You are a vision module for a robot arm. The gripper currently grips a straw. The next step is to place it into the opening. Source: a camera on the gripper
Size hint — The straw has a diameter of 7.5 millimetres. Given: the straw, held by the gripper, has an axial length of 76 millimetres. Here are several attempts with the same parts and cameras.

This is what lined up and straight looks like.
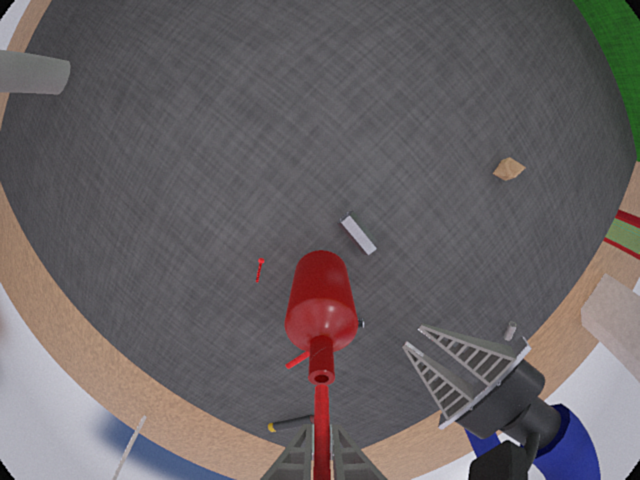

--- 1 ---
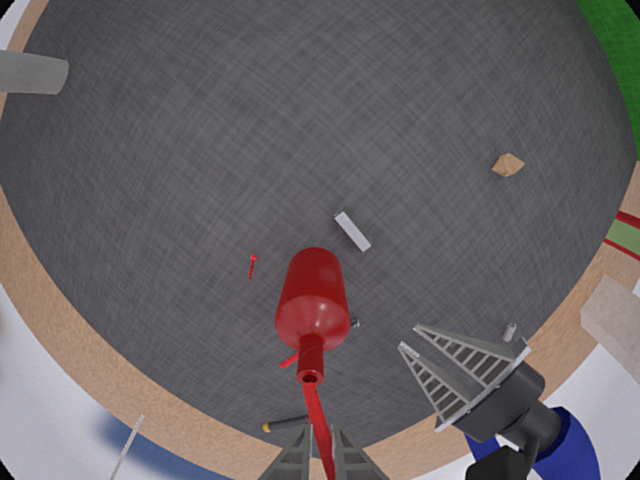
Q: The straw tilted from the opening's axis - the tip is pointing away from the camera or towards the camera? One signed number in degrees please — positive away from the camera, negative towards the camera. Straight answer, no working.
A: -8
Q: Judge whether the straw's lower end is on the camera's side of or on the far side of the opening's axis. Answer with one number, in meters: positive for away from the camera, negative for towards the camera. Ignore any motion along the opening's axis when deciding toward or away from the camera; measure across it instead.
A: +0.001
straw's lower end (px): (308, 386)
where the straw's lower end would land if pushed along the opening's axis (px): (308, 380)

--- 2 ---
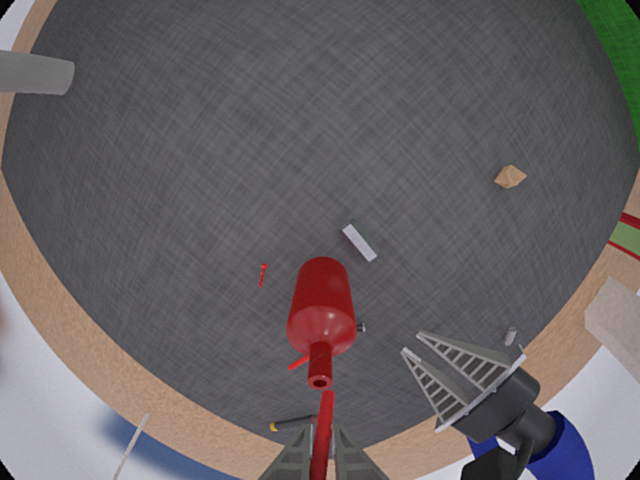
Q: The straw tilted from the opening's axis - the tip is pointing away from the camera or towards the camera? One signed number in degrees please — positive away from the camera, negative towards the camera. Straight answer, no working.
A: +12
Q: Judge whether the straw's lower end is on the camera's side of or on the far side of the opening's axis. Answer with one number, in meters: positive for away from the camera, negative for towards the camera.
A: -0.003
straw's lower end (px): (328, 394)
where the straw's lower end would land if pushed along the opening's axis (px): (328, 380)

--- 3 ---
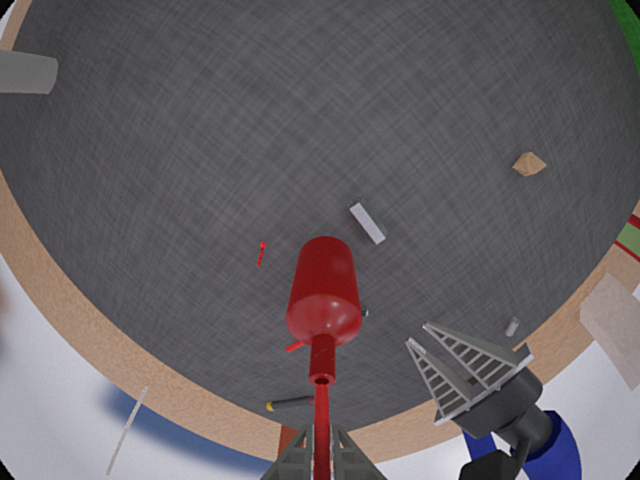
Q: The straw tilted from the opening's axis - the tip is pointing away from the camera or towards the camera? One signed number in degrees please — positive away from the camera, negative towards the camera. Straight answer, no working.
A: +7
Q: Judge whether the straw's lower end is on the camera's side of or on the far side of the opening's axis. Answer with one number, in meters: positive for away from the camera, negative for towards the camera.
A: +0.001
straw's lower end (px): (321, 388)
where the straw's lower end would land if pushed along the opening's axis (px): (321, 382)

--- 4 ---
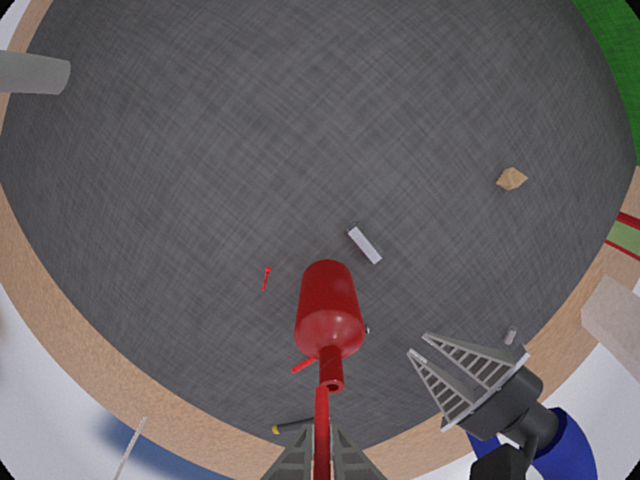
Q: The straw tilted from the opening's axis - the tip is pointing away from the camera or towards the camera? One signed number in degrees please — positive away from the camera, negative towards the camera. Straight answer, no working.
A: +3
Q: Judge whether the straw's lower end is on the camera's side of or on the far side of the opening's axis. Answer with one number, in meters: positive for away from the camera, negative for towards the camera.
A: -0.009
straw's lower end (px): (321, 389)
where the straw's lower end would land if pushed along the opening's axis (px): (321, 379)

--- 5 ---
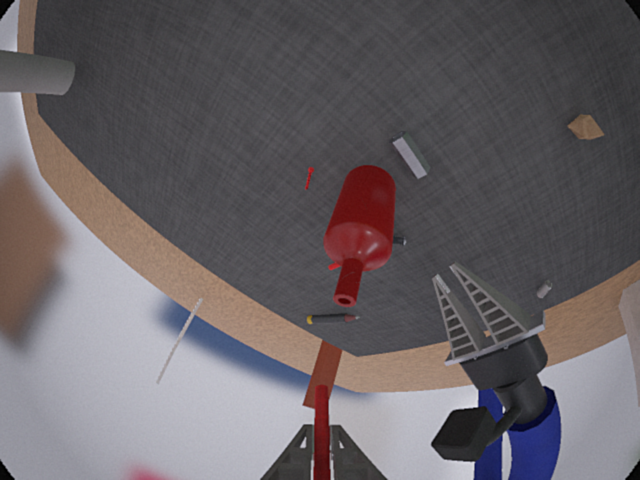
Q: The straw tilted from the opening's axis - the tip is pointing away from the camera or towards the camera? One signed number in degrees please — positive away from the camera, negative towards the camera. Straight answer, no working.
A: +29
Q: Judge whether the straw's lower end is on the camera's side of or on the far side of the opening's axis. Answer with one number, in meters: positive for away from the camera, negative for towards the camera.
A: +0.002
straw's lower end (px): (321, 388)
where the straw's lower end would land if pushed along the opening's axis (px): (344, 302)

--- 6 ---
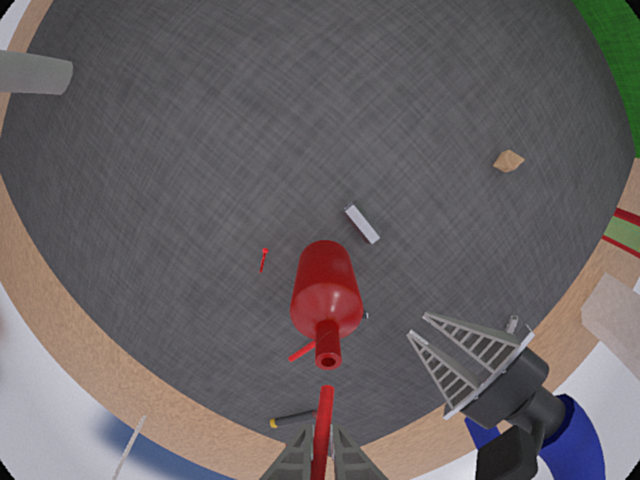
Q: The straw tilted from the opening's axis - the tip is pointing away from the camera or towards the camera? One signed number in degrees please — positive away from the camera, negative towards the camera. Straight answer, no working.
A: +1
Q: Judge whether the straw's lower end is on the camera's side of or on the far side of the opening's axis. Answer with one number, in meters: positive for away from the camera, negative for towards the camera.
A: +0.009
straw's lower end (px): (327, 388)
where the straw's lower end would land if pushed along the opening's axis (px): (327, 372)

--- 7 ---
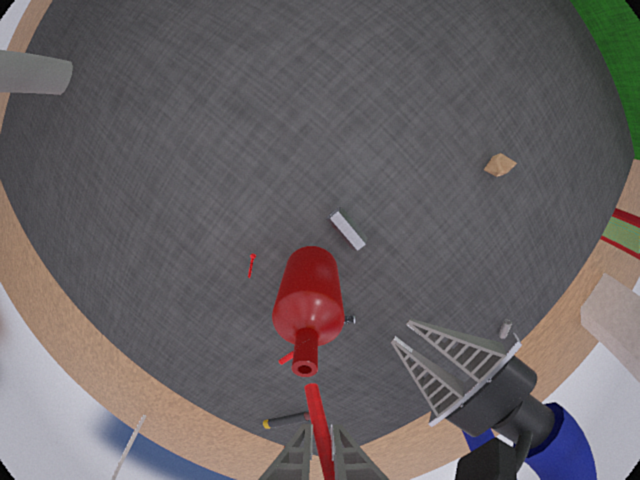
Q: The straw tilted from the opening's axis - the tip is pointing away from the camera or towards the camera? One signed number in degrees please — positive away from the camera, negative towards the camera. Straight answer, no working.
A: -5
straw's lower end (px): (311, 386)
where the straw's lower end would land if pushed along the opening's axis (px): (311, 370)
